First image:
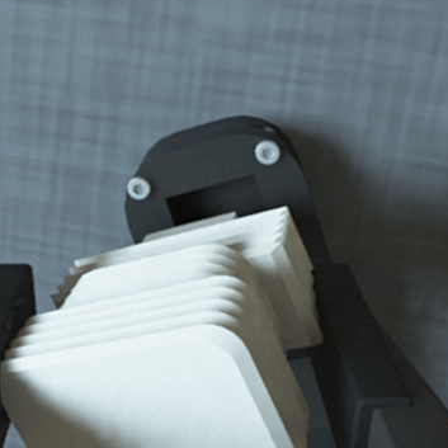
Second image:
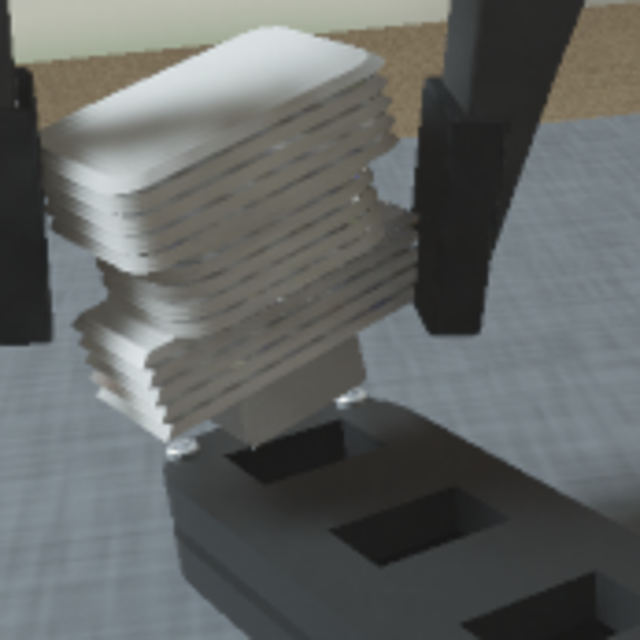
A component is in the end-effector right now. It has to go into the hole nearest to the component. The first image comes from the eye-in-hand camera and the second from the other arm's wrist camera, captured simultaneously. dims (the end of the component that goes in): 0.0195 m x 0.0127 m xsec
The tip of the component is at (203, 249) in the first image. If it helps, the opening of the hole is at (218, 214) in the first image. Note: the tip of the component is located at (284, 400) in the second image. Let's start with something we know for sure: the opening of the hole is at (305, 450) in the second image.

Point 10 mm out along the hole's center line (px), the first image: (215, 236)
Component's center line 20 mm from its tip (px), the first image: (176, 320)
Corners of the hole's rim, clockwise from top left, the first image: (164, 198), (254, 173), (273, 230), (183, 252)
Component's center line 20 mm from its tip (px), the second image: (246, 263)
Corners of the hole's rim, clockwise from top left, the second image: (222, 455), (342, 418), (388, 445), (264, 485)
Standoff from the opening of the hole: 9.1 mm
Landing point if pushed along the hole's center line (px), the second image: (292, 463)
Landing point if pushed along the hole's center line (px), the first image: (206, 228)

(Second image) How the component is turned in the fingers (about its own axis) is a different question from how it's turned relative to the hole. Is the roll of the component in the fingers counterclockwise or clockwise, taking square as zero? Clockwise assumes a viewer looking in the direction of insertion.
Counterclockwise

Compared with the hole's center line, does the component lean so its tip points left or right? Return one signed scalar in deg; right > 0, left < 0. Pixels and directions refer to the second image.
8

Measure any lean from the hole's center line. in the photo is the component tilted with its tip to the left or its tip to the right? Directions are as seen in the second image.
right

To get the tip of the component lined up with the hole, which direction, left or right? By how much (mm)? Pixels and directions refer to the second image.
2.0 mm right

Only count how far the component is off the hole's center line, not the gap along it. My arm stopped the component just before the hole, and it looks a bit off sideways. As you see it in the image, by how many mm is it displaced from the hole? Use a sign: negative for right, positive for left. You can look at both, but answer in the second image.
+2.0 mm

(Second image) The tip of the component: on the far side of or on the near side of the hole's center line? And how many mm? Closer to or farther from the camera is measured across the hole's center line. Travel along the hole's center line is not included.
3.8 mm to the near side

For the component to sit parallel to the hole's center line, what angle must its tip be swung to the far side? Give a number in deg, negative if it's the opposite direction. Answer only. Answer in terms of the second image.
-8

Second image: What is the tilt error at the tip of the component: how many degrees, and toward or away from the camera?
8° away from the camera

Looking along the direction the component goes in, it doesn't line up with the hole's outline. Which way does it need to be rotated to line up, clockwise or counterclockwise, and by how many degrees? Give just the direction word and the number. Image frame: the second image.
clockwise 5

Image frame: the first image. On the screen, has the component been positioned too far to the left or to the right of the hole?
It has been positioned too far to the left.

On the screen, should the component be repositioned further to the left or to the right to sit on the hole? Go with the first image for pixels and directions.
It should be repositioned further to the right.
